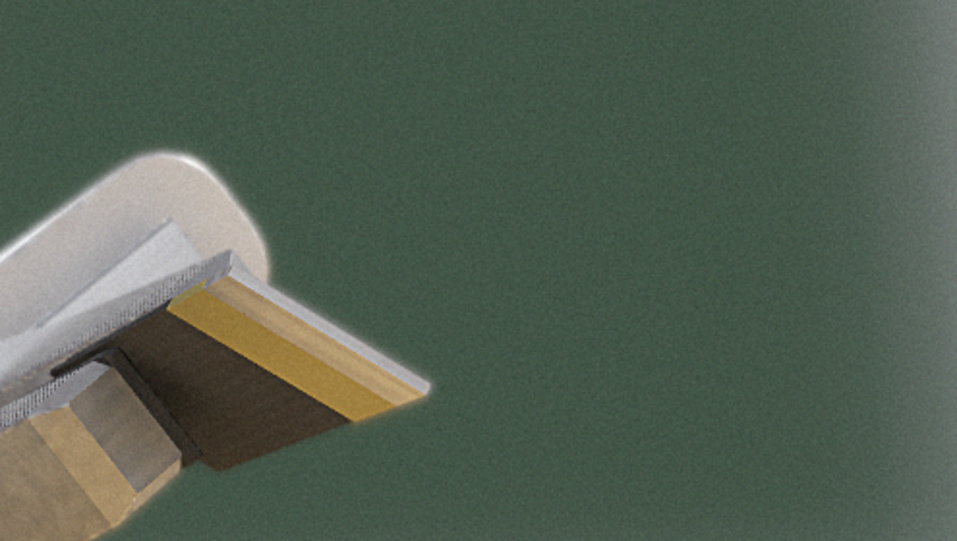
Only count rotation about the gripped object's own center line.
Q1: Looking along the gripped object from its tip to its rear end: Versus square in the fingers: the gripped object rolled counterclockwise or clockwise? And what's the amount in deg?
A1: 23° counterclockwise
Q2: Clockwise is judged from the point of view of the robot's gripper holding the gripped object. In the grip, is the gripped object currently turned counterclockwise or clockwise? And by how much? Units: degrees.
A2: 23° clockwise
